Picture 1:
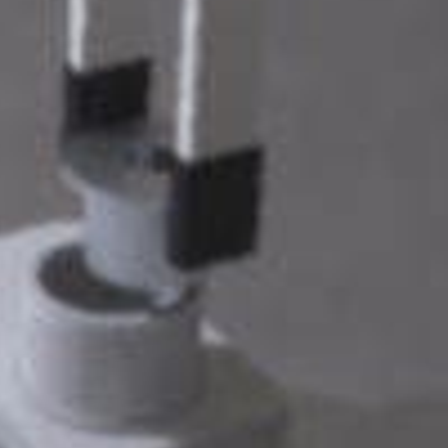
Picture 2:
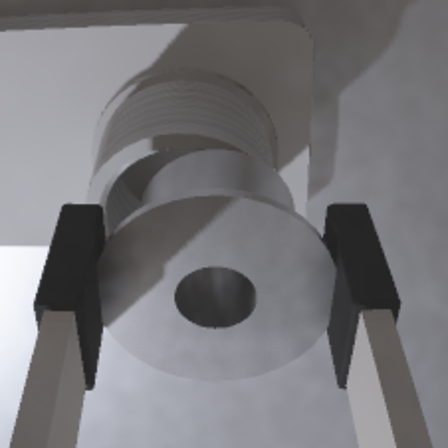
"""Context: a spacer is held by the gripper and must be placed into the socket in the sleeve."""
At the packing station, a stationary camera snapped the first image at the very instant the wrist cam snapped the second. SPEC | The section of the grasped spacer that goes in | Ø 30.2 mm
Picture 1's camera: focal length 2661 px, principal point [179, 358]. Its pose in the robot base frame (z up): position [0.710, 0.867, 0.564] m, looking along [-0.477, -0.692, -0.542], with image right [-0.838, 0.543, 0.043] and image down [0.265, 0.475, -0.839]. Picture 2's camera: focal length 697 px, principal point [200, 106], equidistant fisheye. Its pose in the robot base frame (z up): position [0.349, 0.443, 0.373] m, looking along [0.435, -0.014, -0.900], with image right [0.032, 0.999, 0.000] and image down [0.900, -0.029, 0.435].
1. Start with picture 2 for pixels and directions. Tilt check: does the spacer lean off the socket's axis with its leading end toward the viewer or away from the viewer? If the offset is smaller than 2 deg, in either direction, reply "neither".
neither
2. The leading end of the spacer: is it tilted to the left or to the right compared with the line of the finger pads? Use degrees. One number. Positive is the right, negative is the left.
2
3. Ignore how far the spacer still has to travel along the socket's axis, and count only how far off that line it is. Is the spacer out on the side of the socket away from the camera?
No
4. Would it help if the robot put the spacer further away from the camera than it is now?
Yes
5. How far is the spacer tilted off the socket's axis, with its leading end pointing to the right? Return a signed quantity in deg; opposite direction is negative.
2
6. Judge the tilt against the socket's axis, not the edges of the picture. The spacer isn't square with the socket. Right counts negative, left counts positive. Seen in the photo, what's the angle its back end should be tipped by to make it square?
-2°
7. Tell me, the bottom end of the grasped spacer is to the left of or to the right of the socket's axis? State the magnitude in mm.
7 mm right
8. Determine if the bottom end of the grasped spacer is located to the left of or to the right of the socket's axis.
Right
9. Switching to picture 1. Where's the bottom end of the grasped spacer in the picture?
[152, 256]
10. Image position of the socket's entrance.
[113, 274]
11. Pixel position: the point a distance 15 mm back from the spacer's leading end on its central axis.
[154, 196]
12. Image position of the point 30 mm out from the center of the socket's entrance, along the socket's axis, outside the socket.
[117, 157]
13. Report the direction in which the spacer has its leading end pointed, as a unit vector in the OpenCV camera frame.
[-0.04, 0.86, 0.51]
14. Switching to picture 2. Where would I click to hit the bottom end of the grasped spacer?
[217, 217]
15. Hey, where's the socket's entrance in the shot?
[182, 220]
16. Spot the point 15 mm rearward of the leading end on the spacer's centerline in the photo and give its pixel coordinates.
[216, 265]
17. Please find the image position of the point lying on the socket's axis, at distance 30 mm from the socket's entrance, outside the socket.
[178, 320]
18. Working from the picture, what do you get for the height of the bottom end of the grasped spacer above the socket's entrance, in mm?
7
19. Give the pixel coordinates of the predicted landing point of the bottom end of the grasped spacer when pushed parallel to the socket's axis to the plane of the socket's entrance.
[216, 197]
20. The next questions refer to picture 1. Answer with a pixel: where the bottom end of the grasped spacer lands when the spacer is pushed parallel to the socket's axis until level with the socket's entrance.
[151, 283]
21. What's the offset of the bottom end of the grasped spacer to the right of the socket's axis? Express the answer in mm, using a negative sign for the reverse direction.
8
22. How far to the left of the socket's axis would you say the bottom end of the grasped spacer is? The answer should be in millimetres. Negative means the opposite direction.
-8
